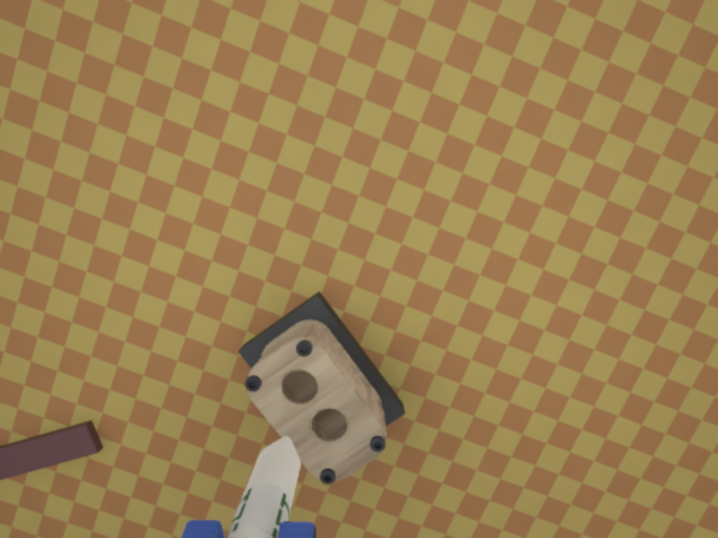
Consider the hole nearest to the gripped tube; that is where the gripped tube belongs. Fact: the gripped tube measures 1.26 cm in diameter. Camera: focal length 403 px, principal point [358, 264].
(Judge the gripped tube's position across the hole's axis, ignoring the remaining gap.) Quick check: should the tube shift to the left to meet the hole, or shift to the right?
It should shift to the left.
